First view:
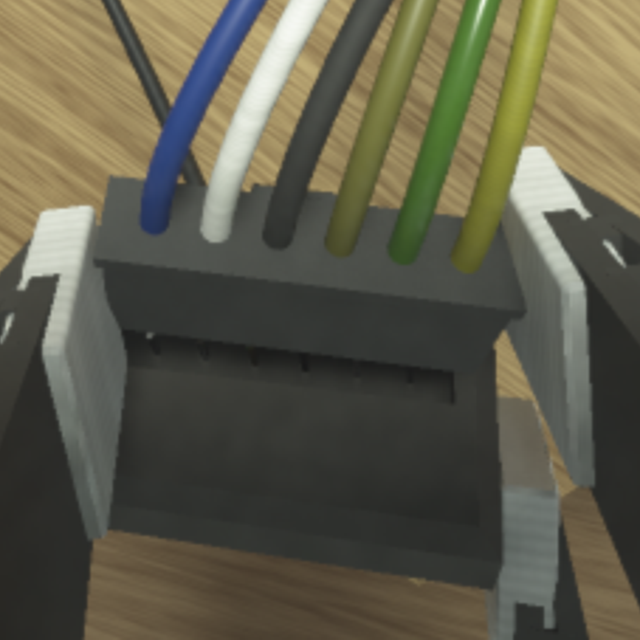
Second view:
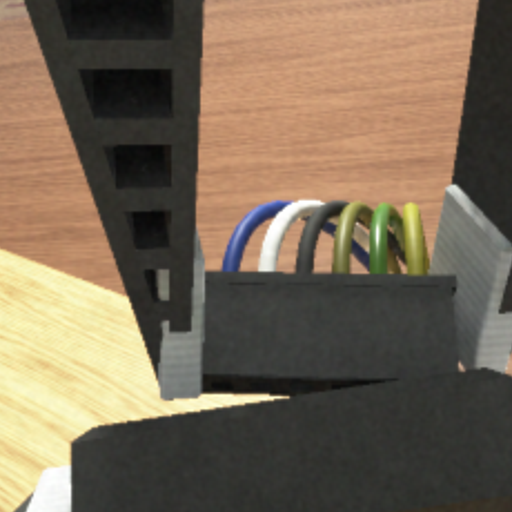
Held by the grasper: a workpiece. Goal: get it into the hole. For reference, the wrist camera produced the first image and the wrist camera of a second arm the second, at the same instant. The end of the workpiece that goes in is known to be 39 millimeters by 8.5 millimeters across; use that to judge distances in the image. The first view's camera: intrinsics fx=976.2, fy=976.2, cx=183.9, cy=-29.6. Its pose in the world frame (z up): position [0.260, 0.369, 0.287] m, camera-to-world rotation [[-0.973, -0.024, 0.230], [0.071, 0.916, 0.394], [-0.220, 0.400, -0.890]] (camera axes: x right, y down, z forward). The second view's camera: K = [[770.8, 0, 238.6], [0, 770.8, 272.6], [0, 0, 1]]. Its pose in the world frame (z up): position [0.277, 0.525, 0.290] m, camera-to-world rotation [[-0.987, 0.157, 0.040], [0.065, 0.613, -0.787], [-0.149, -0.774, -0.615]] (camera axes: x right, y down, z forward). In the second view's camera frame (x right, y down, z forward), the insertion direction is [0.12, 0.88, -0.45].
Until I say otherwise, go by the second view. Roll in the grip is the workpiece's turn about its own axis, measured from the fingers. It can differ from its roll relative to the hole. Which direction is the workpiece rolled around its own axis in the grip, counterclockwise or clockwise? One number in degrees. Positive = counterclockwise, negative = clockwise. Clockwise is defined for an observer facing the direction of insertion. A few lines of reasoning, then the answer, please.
Across its leading end, its midline runs from x=192, y=384 to x=454, y=392
Square in the fingers, that would run from x=192, y=376 to x=448, y=400
So it's rolled about 11° clockwise
Final answer: -11
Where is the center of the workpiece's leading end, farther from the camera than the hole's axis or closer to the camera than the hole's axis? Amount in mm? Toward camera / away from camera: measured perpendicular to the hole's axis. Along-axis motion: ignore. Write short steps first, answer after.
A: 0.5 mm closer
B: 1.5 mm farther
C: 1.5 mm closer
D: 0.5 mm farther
The second view: leading end at x=322, y=388, hole at x=314, y=426
The first view: leading end at x=291, y=312, hole at x=275, y=343
Let g be the gap along the axis, d the offset away from the second view's camera, and s the offset to the right in the second view
s ≈ 2.1 mm
In the second view it looks 5.3 mm out along the axis: 0.97 g - 0.26 d = 5.3
In the first view it looks 2.7 mm out along the axis: 0.36 g + 0.87 d - 0.34 s = 2.7
Solving: g = 5.9 mm, d = 1.5 mm
Final answer: B
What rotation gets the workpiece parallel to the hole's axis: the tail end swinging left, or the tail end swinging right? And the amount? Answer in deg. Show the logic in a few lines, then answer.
Leading end at x=322, y=388
10 mm back along its center line: x=322, y=327
If it were straight, that would be at x=311, y=327
The difference has a component of 11.0 px right
At about 6.45 px/mm, that's 11.0 / 6.45 = 1.7 mm
Its tail end leans asin(1.7 / 10) = 10° that way, so its leading end points left
Final answer: Left, 10 degrees
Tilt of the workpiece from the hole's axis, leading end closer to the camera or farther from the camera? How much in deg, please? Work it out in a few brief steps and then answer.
Leading end at x=322, y=388
10 mm back along its center line: x=322, y=327
If it were straight, that would be at x=311, y=327
The difference has a component of 0.8 px farther from the camera
At about 2.42 px/mm, that's 0.8 / 2.42 = 0.3 mm
Its tail end leans asin(0.3 / 10) = 2° that way, so its leading end points closer to the camera
Final answer: Closer, 2 degrees
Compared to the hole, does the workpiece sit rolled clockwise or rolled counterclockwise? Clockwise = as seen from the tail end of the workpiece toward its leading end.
Counterclockwise
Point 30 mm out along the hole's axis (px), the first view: x=245, y=218
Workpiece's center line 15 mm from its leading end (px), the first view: x=305, y=250
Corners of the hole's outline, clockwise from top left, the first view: x=117, y=290, x=453, y=323, x=454, y=404, x=101, y=363
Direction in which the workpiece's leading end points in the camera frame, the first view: [-0.02, 0.67, 0.74]
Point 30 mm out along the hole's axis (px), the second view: x=283, y=246
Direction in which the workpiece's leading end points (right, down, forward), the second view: [-0.05, 0.88, -0.46]
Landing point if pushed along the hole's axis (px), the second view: x=328, y=426
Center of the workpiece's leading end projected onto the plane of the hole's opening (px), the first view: x=295, y=333
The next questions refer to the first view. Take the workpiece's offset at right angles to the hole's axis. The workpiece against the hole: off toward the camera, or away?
away
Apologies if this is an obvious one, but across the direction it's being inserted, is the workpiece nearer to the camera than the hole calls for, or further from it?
further
